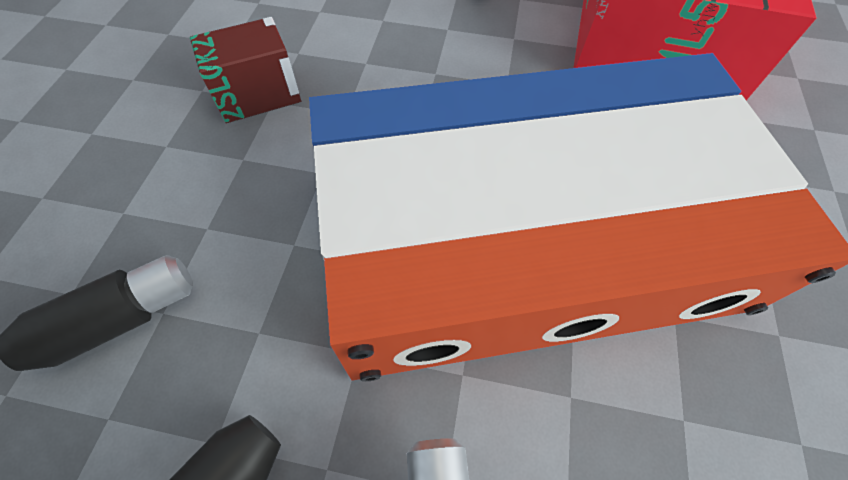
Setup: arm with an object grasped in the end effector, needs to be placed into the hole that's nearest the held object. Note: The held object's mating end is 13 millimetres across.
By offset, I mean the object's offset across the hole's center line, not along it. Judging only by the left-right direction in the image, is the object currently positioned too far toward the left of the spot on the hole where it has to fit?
Yes

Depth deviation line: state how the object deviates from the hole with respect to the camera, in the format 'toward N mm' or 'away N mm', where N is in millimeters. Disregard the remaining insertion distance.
toward 1.7 mm

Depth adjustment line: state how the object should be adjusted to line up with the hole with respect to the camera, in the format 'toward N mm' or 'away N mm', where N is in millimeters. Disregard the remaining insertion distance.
away 1.7 mm

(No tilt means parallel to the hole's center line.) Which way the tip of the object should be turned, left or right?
It should be turned to the left.

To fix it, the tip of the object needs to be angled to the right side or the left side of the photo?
It needs to be angled to the left side.

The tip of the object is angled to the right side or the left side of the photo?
It is angled to the right side.
